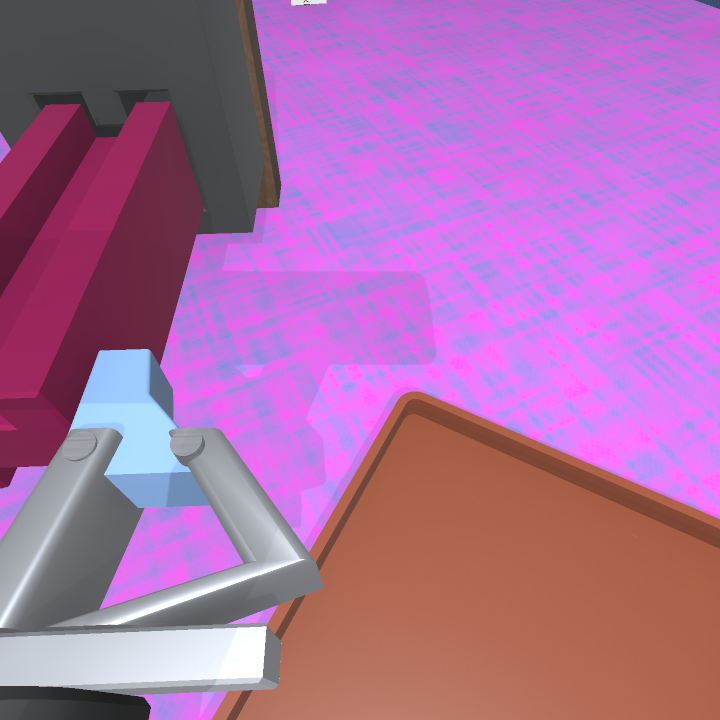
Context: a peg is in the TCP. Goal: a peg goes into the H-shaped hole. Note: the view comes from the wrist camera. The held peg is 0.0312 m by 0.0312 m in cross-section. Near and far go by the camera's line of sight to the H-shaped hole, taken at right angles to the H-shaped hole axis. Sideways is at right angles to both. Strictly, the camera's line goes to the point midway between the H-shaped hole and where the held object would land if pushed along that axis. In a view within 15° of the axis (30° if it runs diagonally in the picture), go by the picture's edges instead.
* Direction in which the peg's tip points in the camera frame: [-0.03, -0.79, 0.61]
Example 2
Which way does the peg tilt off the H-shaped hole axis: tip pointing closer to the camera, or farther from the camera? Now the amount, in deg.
0.0°
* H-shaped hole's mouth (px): (125, 158)
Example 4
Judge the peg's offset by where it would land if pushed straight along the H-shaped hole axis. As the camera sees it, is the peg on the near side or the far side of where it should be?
the near side
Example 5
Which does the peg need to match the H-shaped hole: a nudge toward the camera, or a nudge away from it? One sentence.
It needs a nudge away from the camera.
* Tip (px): (133, 160)
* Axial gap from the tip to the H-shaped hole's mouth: 7.2 mm
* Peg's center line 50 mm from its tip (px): (73, 284)
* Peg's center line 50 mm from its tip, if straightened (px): (73, 284)
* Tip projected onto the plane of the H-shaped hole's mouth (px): (139, 146)
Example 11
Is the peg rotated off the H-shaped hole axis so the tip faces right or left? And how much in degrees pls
0.0°
